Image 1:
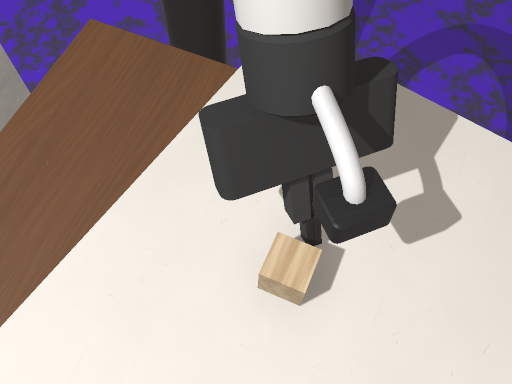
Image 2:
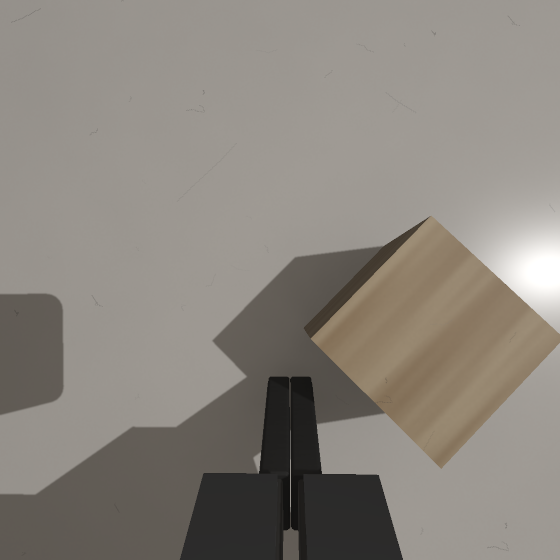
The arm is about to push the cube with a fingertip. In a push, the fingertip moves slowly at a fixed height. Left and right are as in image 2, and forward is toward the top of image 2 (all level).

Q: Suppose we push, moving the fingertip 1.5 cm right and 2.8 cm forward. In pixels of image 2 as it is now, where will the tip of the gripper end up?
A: (337, 308)

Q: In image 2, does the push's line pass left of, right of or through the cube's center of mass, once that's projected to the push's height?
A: Left of it

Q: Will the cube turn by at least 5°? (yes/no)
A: yes
